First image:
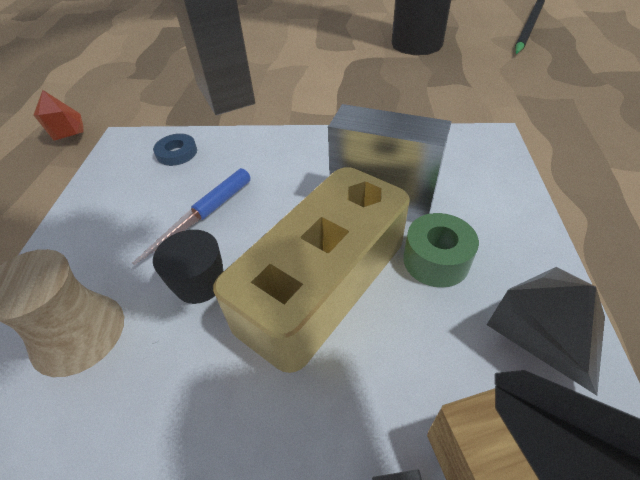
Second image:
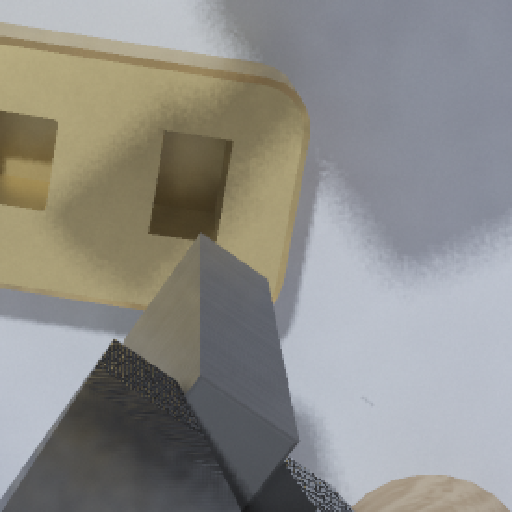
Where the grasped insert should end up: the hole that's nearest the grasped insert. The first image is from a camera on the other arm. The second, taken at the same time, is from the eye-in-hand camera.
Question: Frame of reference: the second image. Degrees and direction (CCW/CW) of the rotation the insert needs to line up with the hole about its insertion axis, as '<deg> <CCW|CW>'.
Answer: 26 CCW

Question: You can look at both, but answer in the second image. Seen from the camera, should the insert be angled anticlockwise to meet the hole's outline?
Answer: Yes

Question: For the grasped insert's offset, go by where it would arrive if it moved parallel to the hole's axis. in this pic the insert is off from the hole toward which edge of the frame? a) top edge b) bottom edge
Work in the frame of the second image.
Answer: b

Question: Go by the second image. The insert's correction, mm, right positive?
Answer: -1.2 mm

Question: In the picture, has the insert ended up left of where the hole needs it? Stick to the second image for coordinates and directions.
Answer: No

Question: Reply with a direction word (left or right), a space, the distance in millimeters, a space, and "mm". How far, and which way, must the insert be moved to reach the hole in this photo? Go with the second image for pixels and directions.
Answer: left 1.2 mm
